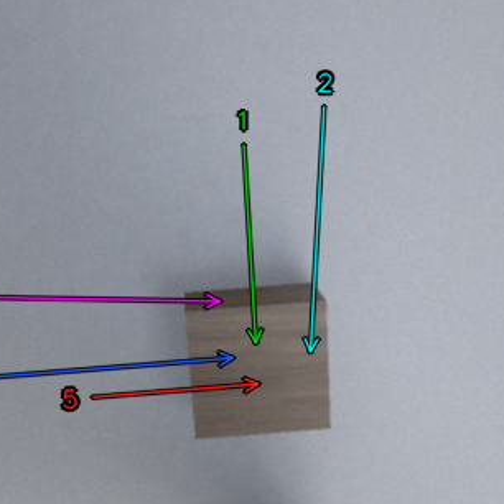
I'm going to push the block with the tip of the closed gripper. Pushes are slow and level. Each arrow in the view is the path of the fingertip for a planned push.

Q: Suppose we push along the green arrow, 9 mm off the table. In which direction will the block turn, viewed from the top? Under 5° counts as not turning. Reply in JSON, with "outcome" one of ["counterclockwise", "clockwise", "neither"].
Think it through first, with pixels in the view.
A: The push goes from (243, 144) to (255, 342).
In the view, it goes mostly down.
The center of mass is at (255, 358). Projected to the push's height, it's at (257, 363).
The push's line passes through the center of mass.
Pushing down, through the center of mass, slides it with almost no turn.
Answer: {"outcome": "neither"}
